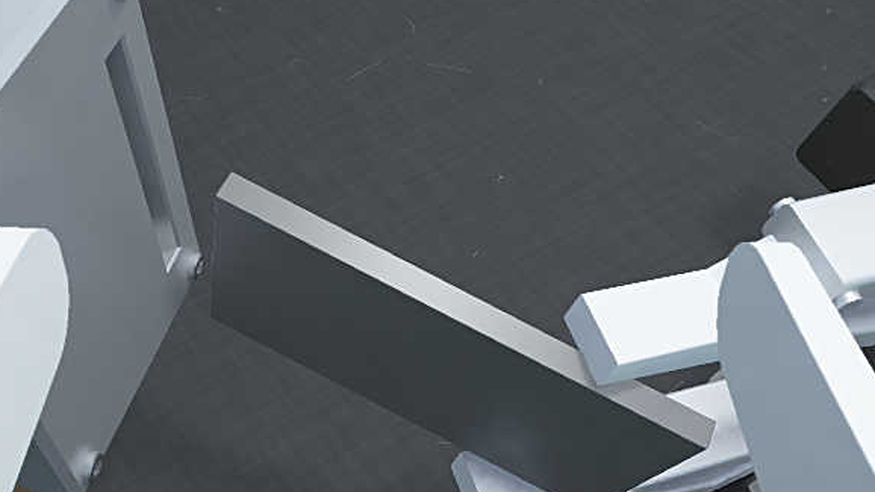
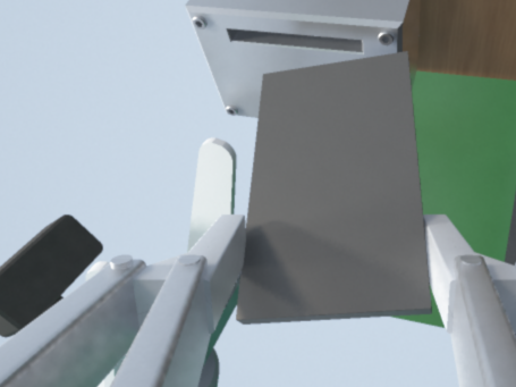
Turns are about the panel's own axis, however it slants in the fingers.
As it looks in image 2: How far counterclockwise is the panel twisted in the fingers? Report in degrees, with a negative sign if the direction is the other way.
12

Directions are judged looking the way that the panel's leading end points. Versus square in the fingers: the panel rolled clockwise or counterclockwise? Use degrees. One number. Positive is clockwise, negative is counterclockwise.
-12
